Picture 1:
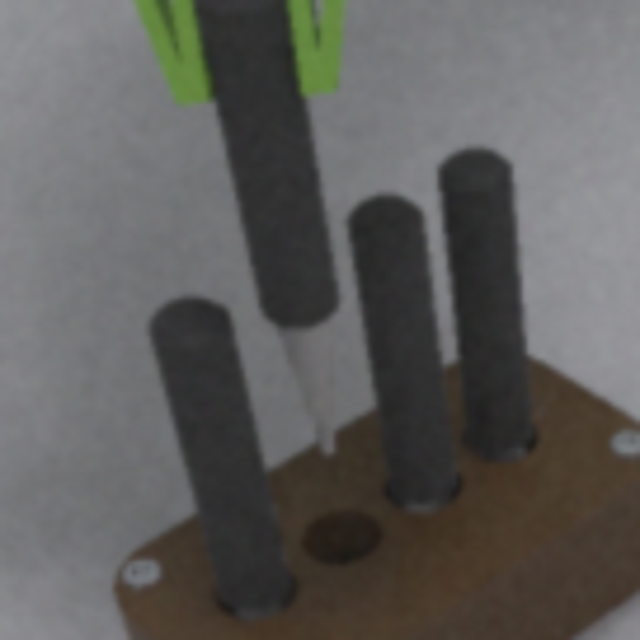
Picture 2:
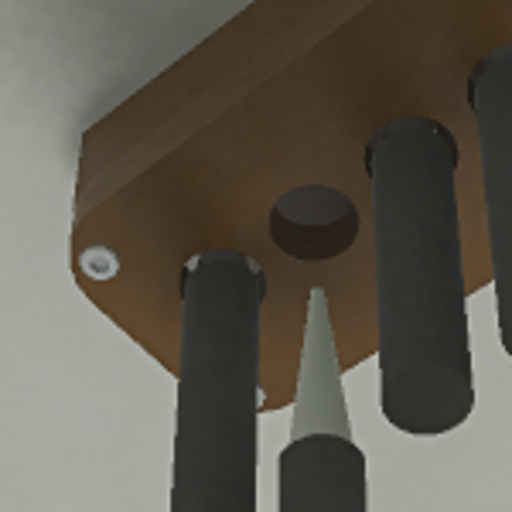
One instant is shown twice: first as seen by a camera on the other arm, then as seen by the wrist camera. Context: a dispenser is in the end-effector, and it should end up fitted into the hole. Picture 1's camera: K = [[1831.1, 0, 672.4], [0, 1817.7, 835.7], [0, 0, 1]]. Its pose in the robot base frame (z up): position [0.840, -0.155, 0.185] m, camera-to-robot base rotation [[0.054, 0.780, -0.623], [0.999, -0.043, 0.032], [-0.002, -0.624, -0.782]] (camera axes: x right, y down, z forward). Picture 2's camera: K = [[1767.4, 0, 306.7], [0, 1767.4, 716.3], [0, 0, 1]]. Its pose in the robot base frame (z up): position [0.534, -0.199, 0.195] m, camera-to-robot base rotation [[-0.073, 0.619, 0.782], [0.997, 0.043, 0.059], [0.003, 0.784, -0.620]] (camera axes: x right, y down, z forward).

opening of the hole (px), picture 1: (342, 537)
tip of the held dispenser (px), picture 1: (328, 450)
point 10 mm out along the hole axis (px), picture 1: (330, 477)
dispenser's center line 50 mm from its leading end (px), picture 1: (262, 105)
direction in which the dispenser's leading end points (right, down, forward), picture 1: [-0.03, 0.52, 0.85]
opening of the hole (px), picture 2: (313, 223)
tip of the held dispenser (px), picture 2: (317, 292)
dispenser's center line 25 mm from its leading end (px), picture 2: (321, 469)
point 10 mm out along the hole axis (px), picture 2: (314, 277)
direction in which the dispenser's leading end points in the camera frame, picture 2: [-0.01, -0.86, 0.51]
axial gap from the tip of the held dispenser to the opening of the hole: 14 mm
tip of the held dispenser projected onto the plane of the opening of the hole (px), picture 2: (316, 217)
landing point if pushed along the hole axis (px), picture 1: (344, 532)

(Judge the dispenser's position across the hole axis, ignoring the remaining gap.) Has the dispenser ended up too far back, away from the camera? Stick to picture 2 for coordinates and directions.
No

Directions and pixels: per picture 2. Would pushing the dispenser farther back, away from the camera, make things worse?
No

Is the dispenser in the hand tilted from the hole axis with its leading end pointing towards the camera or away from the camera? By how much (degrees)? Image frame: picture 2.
towards, 7.4°

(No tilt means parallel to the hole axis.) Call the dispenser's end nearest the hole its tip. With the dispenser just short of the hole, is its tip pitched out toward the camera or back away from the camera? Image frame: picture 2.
Out toward the camera

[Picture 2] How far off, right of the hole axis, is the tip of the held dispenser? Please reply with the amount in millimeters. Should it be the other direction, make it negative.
0

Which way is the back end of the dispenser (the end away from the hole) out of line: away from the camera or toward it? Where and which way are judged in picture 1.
Toward it

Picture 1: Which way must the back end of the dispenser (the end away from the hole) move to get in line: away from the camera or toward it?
Away from the camera
